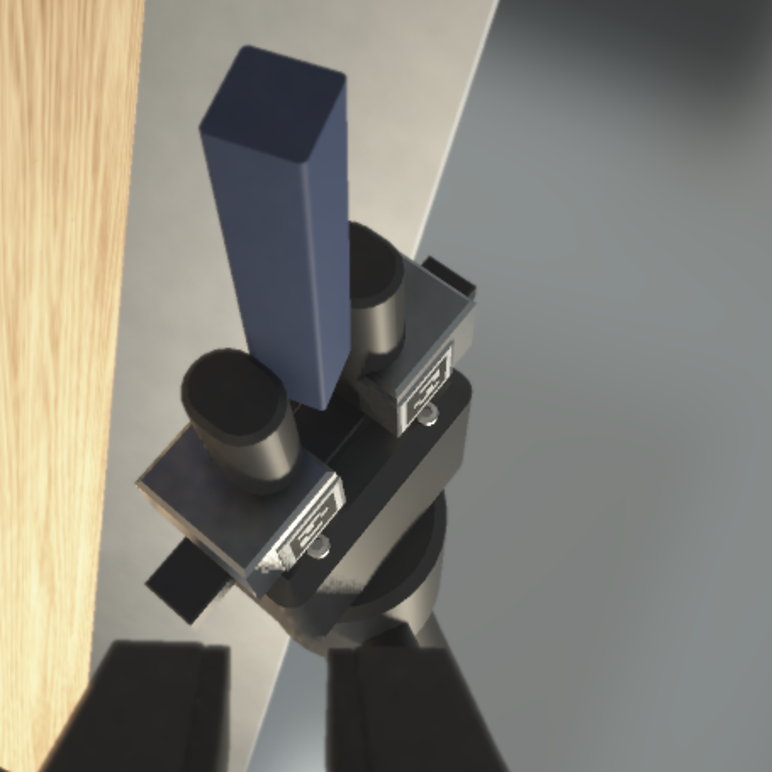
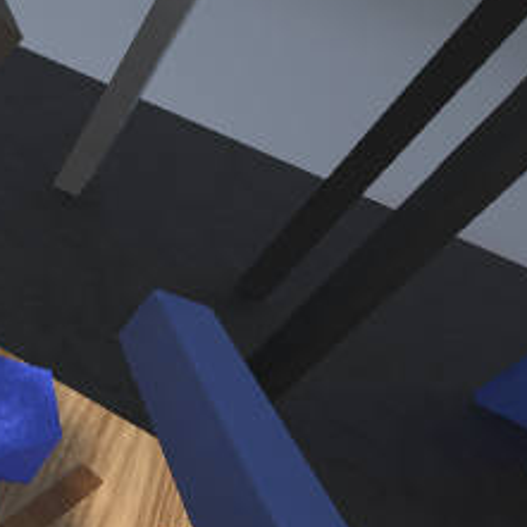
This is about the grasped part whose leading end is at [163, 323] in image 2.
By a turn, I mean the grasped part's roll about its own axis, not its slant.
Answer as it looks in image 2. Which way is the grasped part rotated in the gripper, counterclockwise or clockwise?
clockwise
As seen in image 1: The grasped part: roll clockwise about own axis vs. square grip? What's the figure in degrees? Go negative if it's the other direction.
-18
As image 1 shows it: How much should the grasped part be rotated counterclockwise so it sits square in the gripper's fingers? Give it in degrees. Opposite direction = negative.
-18
